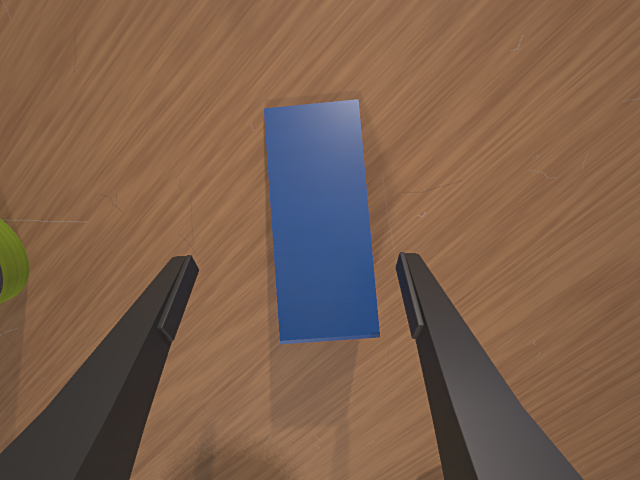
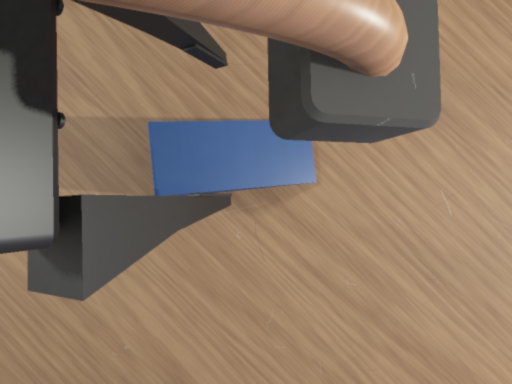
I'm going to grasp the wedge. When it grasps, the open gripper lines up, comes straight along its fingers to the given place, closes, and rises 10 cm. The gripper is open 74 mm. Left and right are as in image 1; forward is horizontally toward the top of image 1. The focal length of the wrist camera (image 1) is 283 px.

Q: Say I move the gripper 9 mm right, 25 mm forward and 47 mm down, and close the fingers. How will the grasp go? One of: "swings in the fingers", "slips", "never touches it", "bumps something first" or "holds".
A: holds

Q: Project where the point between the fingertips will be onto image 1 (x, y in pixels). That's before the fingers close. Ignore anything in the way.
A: [320, 180]

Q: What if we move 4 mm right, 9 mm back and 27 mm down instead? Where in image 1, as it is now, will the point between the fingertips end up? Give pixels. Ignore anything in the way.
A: [309, 257]

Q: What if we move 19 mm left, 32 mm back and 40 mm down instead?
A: [268, 289]

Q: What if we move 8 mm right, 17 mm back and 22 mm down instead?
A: [318, 279]

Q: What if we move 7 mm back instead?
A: [296, 278]
